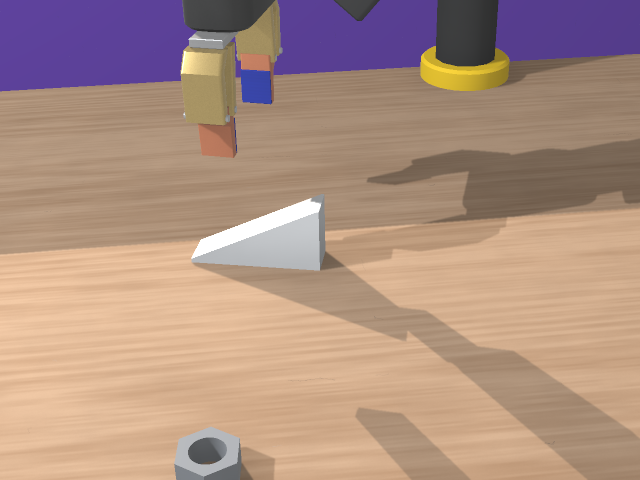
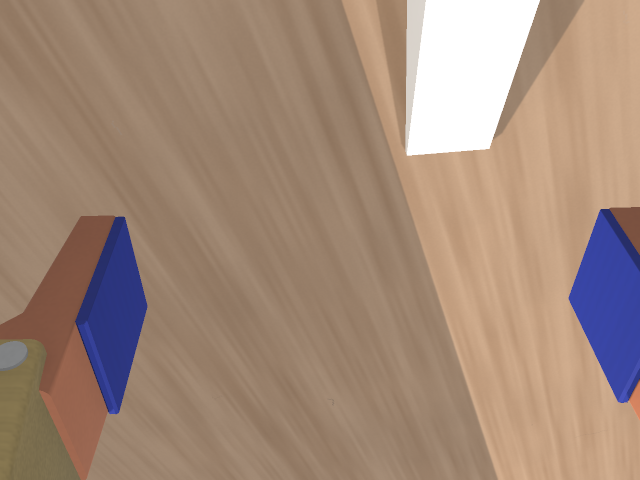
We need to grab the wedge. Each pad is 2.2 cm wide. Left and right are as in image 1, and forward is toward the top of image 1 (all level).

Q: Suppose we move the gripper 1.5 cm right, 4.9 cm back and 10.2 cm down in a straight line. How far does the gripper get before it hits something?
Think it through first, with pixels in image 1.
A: Path of the gripper's tip: (240, 126) to (265, 284)
Height above the table: 8.7 cm to -1.5 cm
After 9.7 cm, a finger hits the table at (259, 296).
Answer: About 9.7 cm
